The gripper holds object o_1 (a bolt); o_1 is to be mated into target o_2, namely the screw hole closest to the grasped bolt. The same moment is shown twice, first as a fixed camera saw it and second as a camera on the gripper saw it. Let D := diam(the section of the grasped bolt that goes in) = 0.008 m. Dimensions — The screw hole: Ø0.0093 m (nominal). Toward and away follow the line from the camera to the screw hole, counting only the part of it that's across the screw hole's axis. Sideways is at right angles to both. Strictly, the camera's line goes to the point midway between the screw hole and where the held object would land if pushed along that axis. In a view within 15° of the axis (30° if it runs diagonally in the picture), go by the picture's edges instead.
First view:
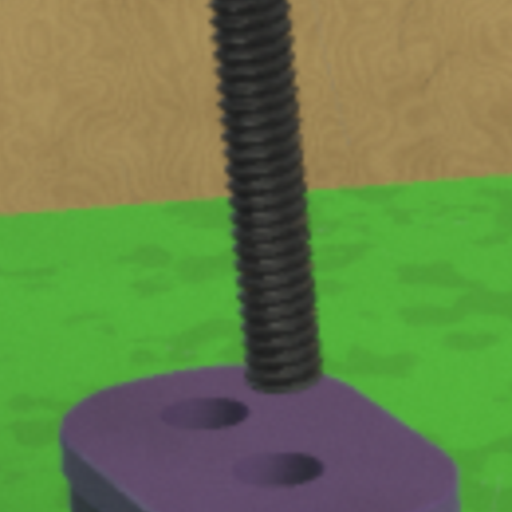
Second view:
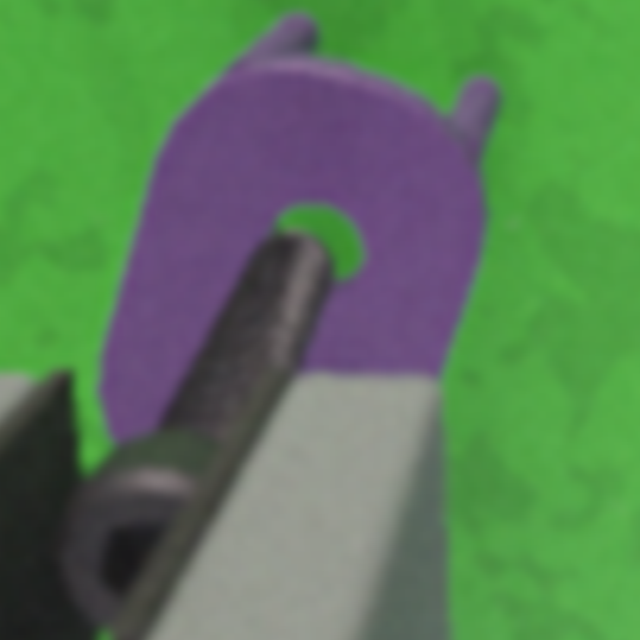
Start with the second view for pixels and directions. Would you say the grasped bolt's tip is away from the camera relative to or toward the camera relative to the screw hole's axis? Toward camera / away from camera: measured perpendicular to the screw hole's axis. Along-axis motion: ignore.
Toward
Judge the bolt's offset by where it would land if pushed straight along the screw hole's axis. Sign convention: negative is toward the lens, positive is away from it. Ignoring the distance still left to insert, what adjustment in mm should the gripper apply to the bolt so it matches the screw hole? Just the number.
1.1
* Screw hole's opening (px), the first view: (277, 469)
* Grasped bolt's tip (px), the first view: (284, 380)
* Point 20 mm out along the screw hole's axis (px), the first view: (268, 276)
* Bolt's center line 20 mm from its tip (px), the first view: (266, 182)
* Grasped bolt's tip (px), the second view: (293, 267)
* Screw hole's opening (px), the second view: (314, 251)
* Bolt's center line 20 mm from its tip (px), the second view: (253, 353)
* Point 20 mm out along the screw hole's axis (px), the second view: (273, 320)
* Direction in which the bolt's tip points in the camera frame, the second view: [-0.04, -0.34, 0.94]
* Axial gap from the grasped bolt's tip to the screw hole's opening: 9.6 mm
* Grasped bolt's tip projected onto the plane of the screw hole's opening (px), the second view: (312, 237)
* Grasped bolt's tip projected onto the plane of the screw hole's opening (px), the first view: (288, 472)
